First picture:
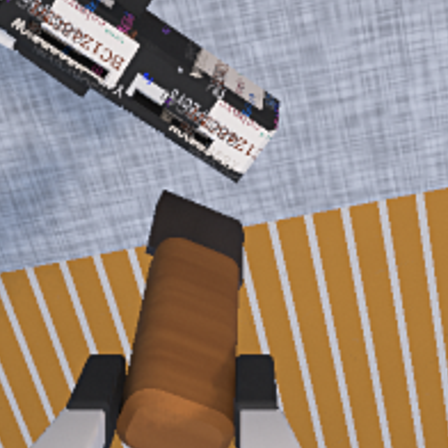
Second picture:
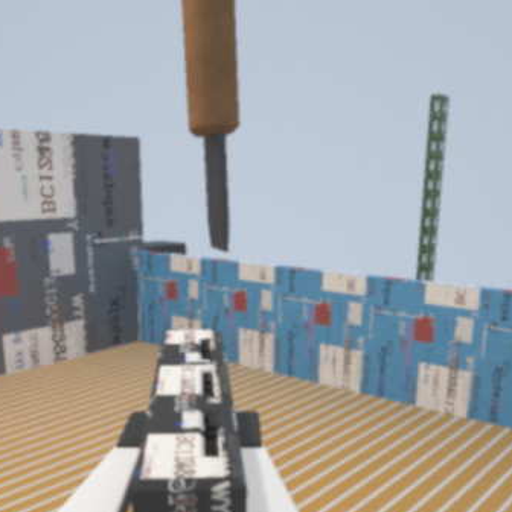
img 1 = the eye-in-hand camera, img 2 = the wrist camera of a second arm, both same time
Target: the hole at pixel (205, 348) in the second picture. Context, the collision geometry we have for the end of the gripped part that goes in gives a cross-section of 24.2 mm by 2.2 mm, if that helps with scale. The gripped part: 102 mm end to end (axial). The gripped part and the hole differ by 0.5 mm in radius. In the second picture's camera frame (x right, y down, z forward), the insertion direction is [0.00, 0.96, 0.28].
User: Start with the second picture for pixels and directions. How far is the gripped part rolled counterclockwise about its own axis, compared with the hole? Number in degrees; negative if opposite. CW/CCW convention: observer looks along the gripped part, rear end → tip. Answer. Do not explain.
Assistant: +10.3

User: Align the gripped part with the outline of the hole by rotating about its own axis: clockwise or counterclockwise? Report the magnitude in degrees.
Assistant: Clockwise, 10.3°

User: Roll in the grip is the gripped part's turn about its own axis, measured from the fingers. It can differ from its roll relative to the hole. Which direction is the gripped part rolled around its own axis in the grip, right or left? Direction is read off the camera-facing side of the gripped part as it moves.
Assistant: Left

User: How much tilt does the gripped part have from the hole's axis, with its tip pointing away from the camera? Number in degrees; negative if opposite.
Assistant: -1.7

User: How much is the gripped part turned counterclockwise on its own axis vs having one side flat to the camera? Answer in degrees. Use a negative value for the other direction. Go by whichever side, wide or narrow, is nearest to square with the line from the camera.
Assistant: +12.0

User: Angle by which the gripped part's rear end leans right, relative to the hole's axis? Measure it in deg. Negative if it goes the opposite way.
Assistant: -2.4

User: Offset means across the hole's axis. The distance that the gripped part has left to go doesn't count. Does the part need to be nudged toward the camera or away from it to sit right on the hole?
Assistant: Toward it
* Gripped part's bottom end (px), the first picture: (201, 206)
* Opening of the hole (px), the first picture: (171, 120)
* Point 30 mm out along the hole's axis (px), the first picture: (157, 158)
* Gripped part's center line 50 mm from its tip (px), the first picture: (191, 296)
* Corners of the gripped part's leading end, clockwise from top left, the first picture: (163, 189), (240, 220), (238, 224), (162, 192)
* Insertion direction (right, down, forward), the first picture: [0.05, -0.50, 0.87]
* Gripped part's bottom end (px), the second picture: (219, 249)
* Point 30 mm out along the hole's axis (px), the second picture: (204, 254)
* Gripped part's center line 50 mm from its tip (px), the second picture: (211, 88)
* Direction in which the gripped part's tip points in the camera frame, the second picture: [0.04, 0.97, 0.26]
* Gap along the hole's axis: 29.6 mm
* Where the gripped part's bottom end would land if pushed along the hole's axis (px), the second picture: (219, 335)
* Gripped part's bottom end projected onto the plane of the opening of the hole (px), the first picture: (211, 165)

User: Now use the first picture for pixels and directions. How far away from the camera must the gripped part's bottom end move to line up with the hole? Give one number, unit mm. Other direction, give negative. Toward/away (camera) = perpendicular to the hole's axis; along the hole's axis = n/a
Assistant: -9.9
